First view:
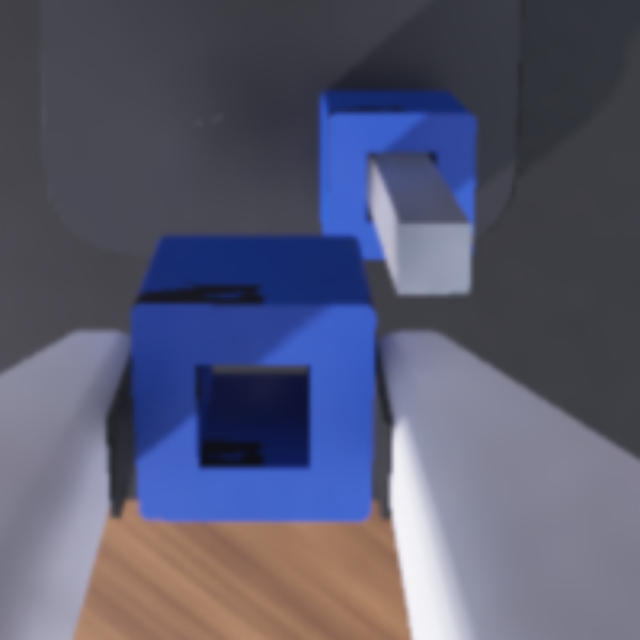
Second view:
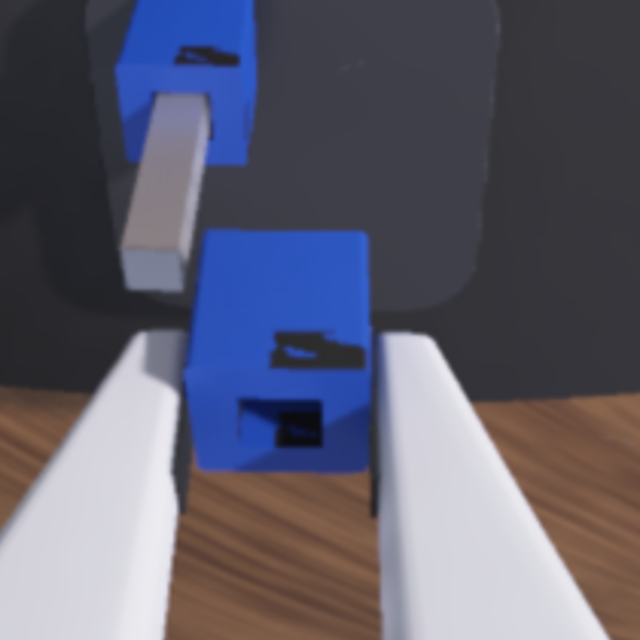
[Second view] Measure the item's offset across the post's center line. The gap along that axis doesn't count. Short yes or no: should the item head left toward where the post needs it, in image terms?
Yes
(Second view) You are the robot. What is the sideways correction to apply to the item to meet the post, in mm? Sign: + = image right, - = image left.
-15 mm
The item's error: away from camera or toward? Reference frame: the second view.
Toward the camera.
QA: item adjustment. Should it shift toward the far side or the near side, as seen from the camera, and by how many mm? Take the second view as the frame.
Far side, 7 mm
